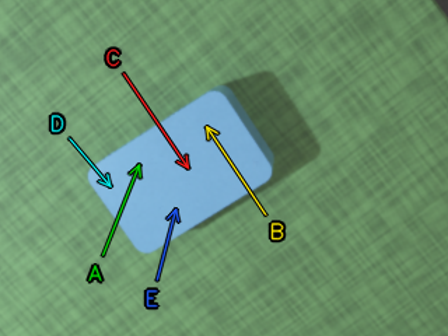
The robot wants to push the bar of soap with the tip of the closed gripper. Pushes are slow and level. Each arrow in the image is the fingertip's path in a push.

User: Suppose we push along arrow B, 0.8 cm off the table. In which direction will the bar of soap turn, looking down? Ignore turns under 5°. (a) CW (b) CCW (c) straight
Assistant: b
